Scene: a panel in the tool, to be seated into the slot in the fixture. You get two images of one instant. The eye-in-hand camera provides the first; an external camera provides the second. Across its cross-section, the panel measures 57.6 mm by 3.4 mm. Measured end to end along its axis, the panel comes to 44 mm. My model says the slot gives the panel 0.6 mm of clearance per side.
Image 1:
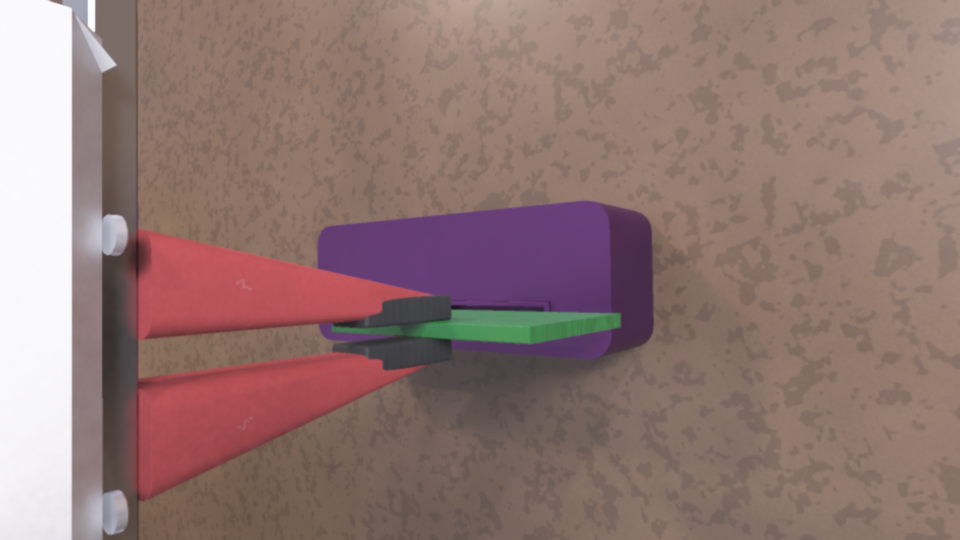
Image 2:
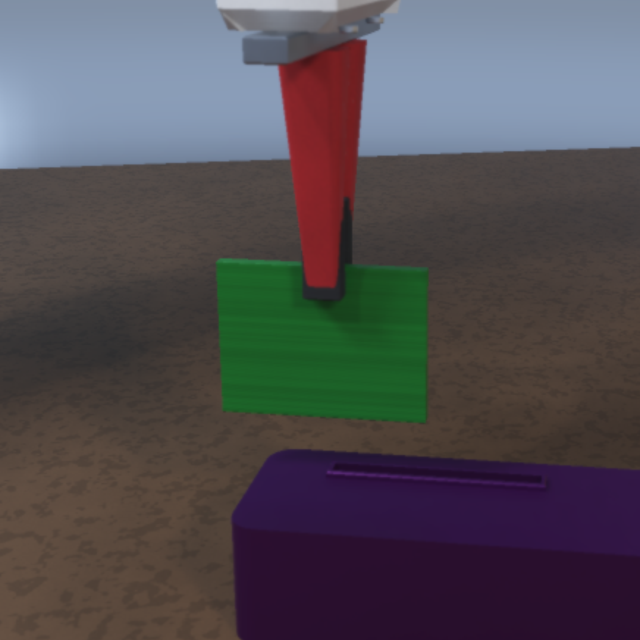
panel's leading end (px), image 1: (523, 317)
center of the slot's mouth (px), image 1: (467, 312)
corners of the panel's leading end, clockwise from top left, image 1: (444, 309), (620, 313), (620, 327), (444, 320)
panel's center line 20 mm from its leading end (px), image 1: (481, 322)
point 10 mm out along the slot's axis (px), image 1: (448, 313)
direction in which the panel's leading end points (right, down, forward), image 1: [0.59, 0.01, 0.81]
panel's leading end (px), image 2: (324, 415)
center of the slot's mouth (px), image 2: (436, 472)
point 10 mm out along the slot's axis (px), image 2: (436, 440)
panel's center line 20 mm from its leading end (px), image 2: (323, 347)
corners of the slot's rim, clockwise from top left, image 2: (335, 462), (541, 475), (541, 483), (331, 470)
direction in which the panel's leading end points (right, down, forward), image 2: [-0.02, 0.97, 0.25]
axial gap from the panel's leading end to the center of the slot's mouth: 15 mm
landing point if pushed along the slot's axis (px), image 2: (325, 465)
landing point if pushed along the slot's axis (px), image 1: (551, 314)
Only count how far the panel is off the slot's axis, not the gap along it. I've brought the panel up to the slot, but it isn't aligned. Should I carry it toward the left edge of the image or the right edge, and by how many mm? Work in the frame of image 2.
The right edge, 31 mm
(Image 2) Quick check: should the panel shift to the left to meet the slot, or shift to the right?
It should shift to the right.
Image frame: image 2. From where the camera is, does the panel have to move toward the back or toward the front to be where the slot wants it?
front
